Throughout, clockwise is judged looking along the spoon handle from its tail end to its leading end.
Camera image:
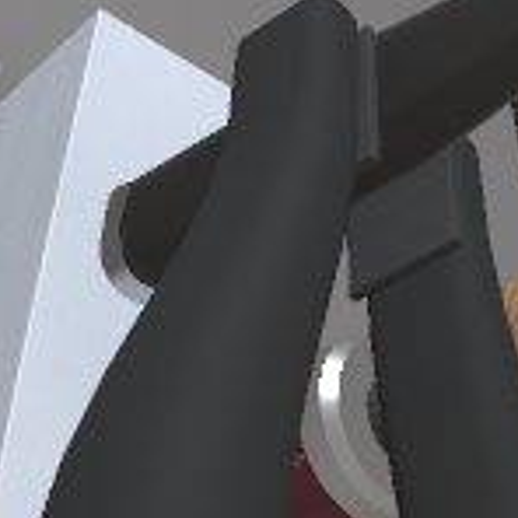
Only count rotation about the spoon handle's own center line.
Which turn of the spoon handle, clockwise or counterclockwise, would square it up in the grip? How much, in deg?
24 degrees clockwise

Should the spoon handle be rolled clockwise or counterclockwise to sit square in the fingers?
Clockwise
